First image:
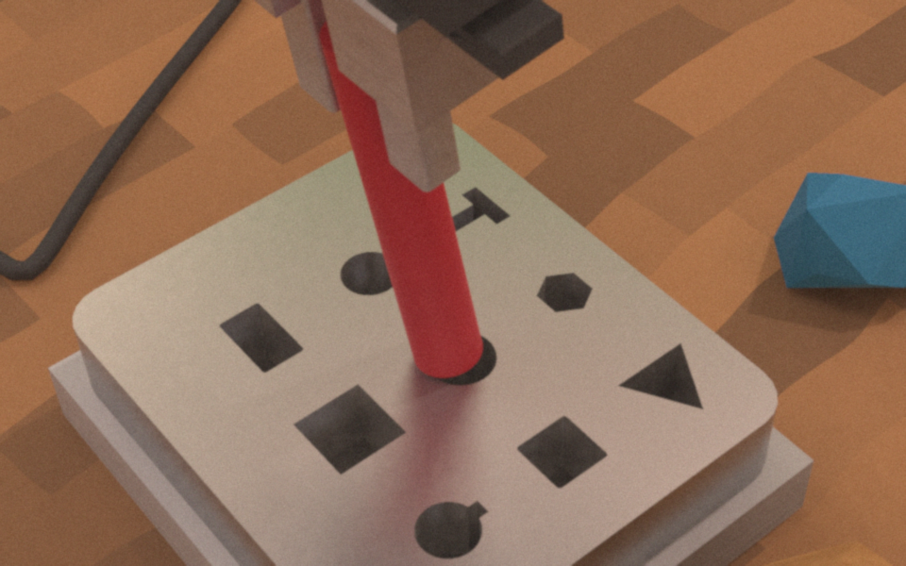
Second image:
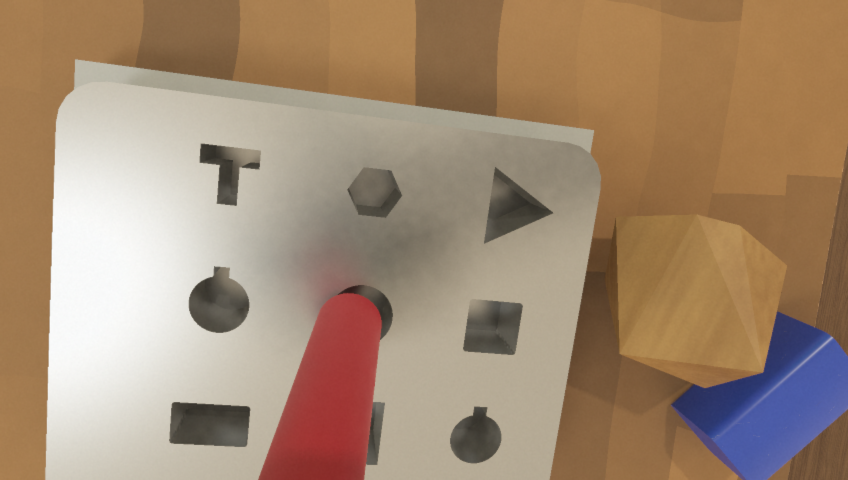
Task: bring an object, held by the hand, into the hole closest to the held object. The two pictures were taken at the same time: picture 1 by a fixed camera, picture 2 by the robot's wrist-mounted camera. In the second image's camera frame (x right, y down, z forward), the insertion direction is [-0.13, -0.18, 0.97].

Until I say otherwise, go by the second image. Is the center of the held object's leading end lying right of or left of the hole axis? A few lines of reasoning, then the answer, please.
Tip at (349, 323), hole at (360, 316)
Gap along the axis ≈ 1.4 mm
Pushed straight in, it lands at (349, 321)
Its miss has a component of 11.8 px left
Scale that way ≈ 3.93 px/mm
Offset = 11.8 / 3.93 = 3.0 mm
Final answer: Left
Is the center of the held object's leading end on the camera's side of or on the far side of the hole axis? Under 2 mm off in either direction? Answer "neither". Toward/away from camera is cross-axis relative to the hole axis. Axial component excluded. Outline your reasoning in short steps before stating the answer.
The second image: tip at (349, 323), hole at (360, 316)
The first image: tip at (448, 350), hole at (461, 357)
Let g be the gap along the axis, d the offset away from the second image's camera, and s the offset to the right in the second image
s ≈ -3.0 mm
In the second image it looks 1.4 mm out along the axis: 0.3 g + 0.95 d + 0.03 s = 1.4
In the first image it looks 1.8 mm out along the axis: 0.65 g - 0.58 d - 0.5 s = 1.8
Solving: g = 1.5 mm, d = 1.1 mm
Final answer: neither
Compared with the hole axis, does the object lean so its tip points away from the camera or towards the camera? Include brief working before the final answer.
If it were straight, the object would be seen about 18° from end-on
It's seen about 24° from end-on
Its tail end leans 24 - 18 = 6° away from the camera, so its tip points towards the camera
Final answer: Towards
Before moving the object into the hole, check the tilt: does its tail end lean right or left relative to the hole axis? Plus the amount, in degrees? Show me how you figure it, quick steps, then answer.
Tip at (349, 323)
50 mm back along its center line: (322, 436)
If it were straight, that would be at (354, 411)
The difference has a component of 34.7 px left
At about 5.71 px/mm, that's 34.7 / 5.71 = 6.1 mm
Its tail end leans asin(6.1 / 50) = 7° that way, so its tip points right
Final answer: 7° left
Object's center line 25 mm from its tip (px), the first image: (428, 276)
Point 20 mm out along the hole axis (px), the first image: (459, 299)
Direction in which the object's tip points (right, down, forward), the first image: [0.17, 0.68, 0.72]
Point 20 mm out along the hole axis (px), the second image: (363, 343)
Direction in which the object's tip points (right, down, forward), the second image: [-0.02, -0.28, 0.96]
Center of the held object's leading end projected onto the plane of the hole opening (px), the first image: (448, 354)
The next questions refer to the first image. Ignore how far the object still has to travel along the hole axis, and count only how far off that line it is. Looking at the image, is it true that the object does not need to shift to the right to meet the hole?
No
